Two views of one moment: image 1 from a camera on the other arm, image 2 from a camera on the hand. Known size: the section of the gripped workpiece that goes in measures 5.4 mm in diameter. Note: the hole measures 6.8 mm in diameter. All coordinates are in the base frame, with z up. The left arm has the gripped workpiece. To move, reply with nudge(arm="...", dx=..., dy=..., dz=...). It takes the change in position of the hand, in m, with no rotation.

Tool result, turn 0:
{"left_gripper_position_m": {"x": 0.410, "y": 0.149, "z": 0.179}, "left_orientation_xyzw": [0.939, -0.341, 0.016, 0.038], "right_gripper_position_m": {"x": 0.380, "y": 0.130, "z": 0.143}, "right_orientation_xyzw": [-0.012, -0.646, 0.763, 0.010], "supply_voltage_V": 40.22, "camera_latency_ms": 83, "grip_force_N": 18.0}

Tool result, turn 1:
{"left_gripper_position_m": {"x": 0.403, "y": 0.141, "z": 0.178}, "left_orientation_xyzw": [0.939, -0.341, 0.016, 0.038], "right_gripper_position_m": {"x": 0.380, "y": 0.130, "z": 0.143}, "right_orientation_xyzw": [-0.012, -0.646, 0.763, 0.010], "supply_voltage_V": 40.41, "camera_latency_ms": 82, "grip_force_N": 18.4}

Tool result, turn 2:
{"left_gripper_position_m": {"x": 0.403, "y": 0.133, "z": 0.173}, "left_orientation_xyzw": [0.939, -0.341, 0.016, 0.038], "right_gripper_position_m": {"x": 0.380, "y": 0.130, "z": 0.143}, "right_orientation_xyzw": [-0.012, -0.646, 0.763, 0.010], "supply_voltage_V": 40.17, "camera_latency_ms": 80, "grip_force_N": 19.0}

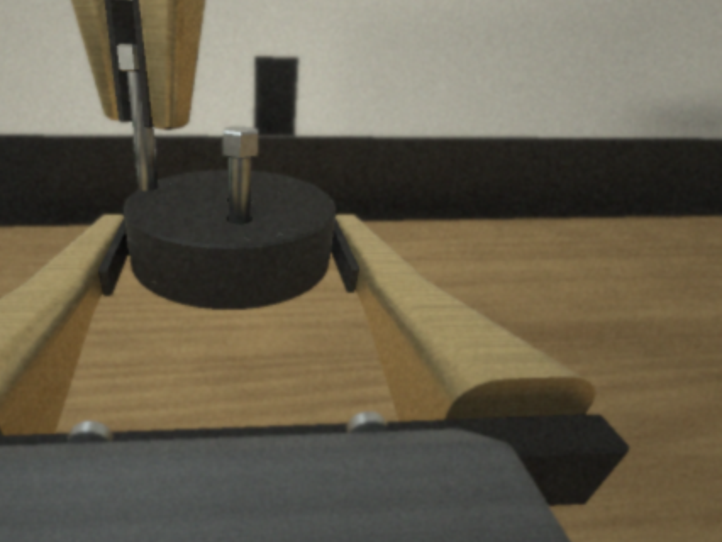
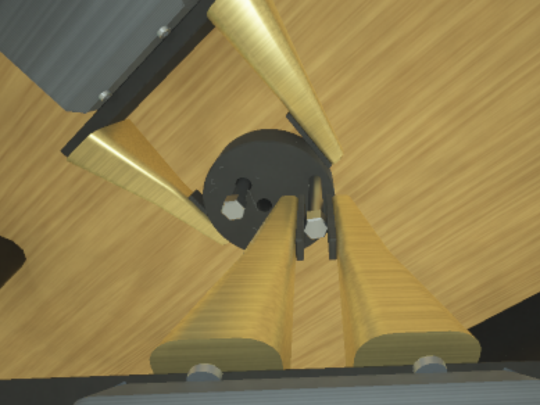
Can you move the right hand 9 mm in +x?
nudge(arm="right", dx=0.009, dy=0.000, dz=0.000)
